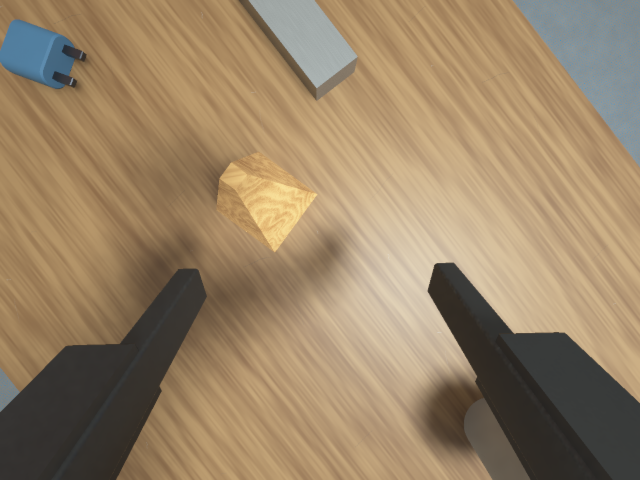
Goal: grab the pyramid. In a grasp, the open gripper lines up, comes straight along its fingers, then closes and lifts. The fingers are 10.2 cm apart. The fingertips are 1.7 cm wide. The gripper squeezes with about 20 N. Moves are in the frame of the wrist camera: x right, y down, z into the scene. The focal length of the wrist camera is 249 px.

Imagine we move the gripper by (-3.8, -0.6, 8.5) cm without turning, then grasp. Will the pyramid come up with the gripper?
No.

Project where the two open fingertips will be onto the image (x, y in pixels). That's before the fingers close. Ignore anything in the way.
(206, 257) and (335, 254)

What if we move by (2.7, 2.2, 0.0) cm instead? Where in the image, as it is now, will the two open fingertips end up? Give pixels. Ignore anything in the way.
(262, 333) and (489, 327)

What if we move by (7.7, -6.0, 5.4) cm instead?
(357, 178) and (509, 175)

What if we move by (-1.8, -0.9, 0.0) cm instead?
(162, 264) and (390, 259)

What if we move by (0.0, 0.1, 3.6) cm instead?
(231, 273) and (403, 269)

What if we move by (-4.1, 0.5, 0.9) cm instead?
(126, 290) and (337, 285)

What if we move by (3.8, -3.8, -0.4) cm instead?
(286, 197) and (520, 192)

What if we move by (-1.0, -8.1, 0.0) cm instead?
(181, 101) and (408, 98)
